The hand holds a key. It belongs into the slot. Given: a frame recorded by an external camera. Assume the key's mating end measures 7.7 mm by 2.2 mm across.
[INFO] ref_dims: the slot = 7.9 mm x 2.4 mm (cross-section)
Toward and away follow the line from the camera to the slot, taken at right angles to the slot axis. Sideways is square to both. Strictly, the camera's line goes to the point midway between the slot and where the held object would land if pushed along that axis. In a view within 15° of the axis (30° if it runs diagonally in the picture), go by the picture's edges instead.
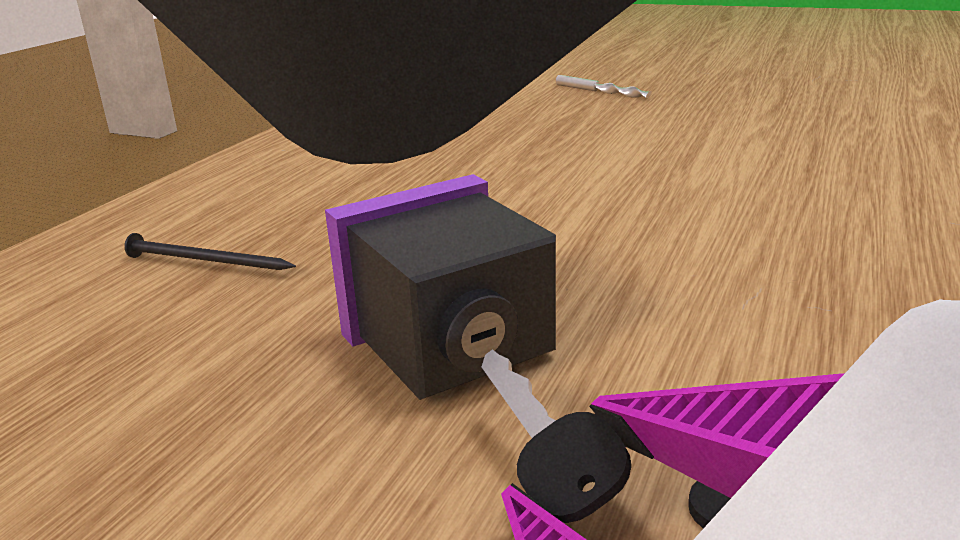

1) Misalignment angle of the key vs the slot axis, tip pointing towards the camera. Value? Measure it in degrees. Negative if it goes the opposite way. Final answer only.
-1
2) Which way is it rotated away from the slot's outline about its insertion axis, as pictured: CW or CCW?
CCW
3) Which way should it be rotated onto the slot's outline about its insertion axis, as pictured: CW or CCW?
CW
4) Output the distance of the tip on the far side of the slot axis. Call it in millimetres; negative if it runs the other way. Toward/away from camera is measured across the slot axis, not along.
-1
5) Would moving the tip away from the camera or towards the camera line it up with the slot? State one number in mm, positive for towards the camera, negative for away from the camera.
-1
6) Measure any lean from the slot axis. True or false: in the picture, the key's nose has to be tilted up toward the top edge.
False
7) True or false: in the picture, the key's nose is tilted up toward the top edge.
True
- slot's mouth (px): [483, 335]
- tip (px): [490, 354]
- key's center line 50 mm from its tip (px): [586, 483]
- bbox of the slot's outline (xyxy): [470, 327, 496, 343]
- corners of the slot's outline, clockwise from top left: [470, 335], [495, 327], [496, 334], [471, 343]
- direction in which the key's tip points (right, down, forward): [-0.40, -0.47, 0.79]
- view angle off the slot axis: 42°
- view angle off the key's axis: 43°
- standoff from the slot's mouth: 8 mm
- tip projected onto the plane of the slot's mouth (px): [475, 342]
